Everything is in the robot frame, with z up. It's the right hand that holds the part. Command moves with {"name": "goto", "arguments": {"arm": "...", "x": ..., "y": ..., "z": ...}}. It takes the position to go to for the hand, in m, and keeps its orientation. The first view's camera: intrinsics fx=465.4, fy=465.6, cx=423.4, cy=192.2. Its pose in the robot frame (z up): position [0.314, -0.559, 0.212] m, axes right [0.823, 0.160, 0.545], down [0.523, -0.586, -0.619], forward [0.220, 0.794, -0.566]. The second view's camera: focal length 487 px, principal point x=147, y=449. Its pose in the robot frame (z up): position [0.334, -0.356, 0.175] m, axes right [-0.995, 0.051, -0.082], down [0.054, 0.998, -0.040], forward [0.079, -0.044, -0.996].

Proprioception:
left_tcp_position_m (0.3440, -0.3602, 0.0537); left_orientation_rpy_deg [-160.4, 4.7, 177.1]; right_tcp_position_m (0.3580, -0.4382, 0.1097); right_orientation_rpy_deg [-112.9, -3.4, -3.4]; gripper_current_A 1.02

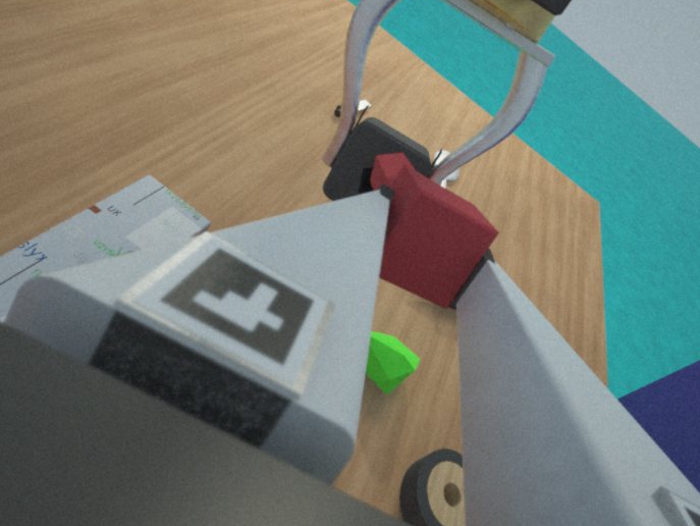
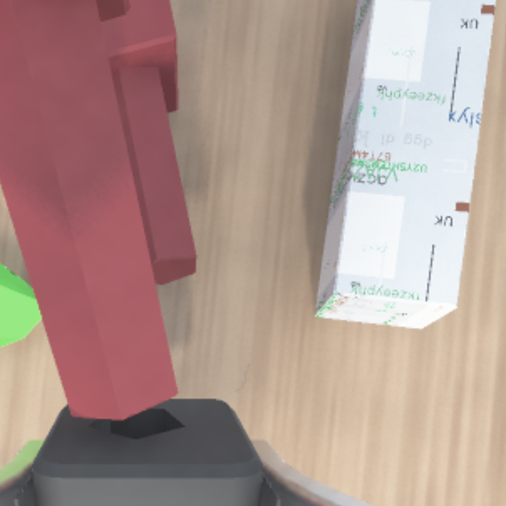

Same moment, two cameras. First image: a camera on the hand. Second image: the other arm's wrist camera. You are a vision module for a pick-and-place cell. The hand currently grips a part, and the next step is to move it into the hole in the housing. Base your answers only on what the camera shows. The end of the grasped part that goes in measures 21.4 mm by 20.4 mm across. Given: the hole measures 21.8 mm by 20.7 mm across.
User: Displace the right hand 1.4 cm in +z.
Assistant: {"name": "goto", "arguments": {"arm": "right", "x": 0.3580, "y": -0.4382, "z": 0.1237}}
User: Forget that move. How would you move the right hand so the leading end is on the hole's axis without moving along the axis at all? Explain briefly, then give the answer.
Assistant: Now at (0.3580, -0.4382, 0.1097)
Move by (-0.0013, -0.0045, -0.0100)
x: 0.3580 - 0.0013 = 0.3567
y: -0.4382 - 0.0045 = -0.4427
z: 0.1097 - 0.0100 = 0.0997
=> {"name": "goto", "arguments": {"arm": "right", "x": 0.3567, "y": -0.4427, "z": 0.0997}}
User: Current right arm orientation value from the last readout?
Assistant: [-112.9, -3.4, -3.4]
